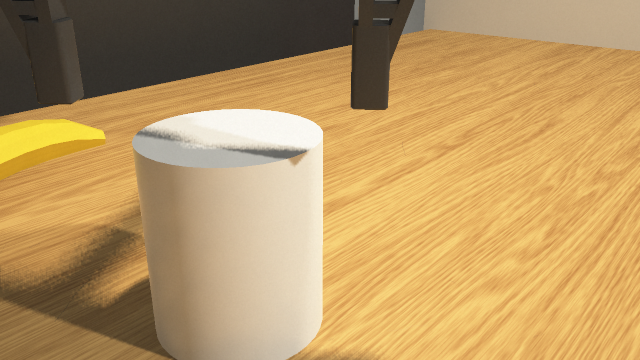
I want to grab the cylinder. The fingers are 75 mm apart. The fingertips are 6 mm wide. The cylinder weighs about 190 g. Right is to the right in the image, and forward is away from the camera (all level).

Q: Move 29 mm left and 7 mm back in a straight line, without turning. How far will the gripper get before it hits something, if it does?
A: All the way
